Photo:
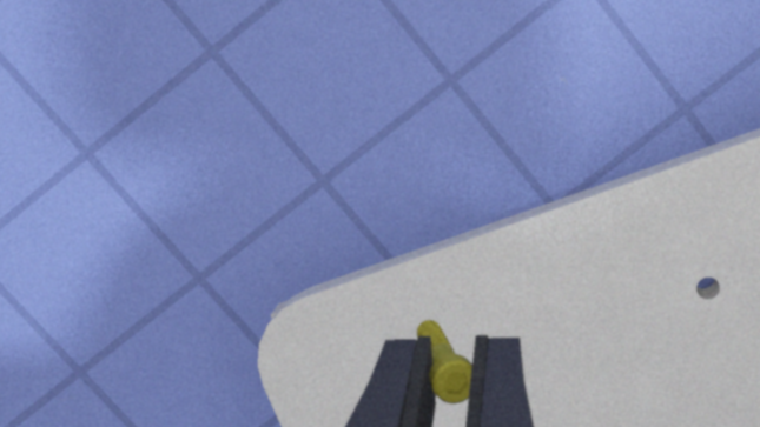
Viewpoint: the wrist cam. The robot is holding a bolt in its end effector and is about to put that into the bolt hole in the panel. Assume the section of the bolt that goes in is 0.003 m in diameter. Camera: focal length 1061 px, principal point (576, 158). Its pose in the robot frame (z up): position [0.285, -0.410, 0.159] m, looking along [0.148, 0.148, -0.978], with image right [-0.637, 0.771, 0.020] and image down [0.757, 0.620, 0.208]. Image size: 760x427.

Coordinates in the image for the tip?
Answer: (428, 331)
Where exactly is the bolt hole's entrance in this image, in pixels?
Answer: (708, 288)
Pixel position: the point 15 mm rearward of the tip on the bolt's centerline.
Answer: (452, 377)
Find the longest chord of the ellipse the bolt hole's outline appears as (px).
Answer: 24 px
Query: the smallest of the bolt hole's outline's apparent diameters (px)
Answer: 22 px
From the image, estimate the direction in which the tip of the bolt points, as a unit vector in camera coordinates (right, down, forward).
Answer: [-0.30, -0.16, 0.94]
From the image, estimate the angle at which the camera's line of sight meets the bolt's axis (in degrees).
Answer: 21 deg
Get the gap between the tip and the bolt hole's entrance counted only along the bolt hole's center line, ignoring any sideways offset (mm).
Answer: 31.9 mm
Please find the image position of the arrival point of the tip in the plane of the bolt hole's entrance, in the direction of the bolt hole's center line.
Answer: (453, 251)
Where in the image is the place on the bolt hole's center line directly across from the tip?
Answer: (746, 376)
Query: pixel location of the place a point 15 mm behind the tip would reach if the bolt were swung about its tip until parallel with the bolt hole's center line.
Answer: (411, 384)
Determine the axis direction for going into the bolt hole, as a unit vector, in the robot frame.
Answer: [0.00, 0.00, -1.00]
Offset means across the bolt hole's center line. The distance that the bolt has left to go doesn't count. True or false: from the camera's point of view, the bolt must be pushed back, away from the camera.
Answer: True
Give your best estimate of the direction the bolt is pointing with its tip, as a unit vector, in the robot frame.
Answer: [0.21, -0.19, -0.96]
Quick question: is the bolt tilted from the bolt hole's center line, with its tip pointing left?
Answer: Yes
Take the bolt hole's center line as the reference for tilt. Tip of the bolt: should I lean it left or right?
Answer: Right.
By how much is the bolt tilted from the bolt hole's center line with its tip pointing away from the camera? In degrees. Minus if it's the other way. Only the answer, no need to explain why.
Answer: +1
